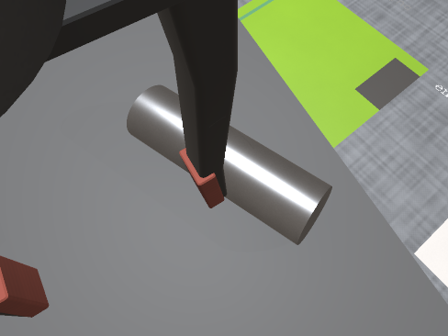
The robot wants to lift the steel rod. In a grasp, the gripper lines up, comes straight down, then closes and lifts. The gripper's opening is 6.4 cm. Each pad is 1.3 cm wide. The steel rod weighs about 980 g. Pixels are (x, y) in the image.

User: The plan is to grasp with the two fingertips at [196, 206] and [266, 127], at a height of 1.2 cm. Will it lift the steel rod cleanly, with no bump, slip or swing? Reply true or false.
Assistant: true
